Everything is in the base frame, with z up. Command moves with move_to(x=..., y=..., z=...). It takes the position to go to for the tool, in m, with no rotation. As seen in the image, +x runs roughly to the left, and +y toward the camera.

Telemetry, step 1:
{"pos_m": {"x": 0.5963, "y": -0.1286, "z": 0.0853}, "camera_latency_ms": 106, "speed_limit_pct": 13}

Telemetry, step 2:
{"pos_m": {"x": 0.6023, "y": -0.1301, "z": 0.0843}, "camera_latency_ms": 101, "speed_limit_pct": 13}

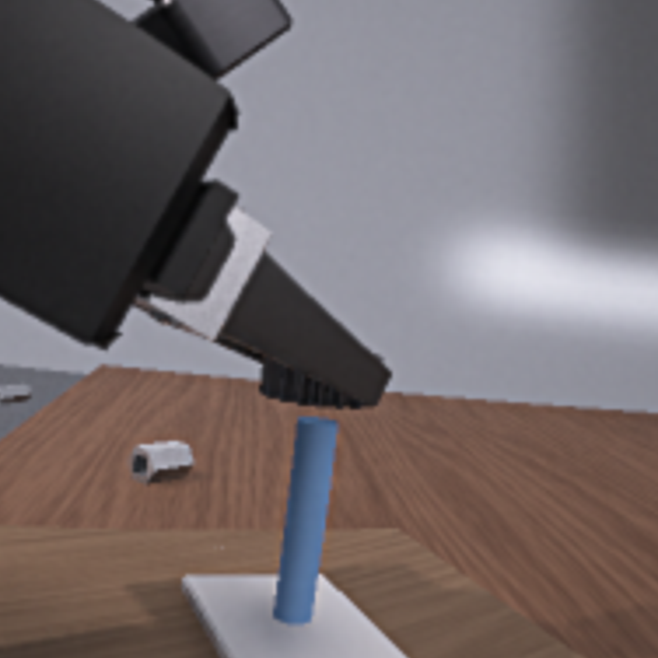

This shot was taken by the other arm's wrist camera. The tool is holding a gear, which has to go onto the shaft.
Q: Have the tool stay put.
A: move_to(x=0.6023, y=-0.1301, z=0.0843)
